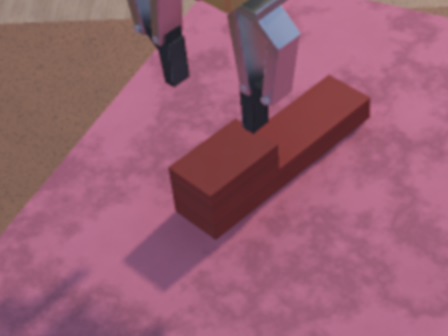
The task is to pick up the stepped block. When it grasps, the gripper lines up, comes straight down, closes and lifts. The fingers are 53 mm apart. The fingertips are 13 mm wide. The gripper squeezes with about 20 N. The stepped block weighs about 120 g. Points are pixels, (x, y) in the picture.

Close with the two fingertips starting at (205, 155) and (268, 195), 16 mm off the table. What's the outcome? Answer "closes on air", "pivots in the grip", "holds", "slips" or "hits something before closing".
holds
